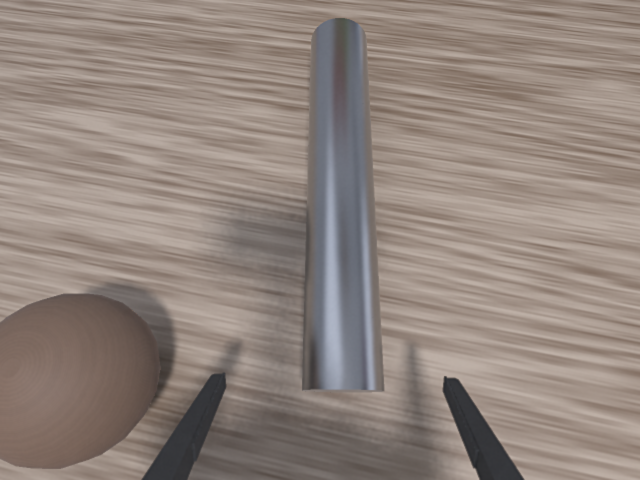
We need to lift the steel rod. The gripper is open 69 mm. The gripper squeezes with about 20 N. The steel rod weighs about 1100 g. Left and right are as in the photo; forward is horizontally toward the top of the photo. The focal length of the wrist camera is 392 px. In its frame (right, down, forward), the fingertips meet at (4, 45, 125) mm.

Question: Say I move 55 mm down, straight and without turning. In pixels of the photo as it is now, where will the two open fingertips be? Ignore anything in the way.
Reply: (256, 387) and (411, 389)

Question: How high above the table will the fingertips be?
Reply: -13 mm

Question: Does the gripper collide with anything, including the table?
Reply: Yes

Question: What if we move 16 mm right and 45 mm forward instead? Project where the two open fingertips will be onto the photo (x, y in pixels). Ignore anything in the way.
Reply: (279, 248) and (471, 249)

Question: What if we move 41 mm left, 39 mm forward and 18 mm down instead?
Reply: (145, 280) and (314, 281)

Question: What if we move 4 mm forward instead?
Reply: (227, 365) and (441, 369)
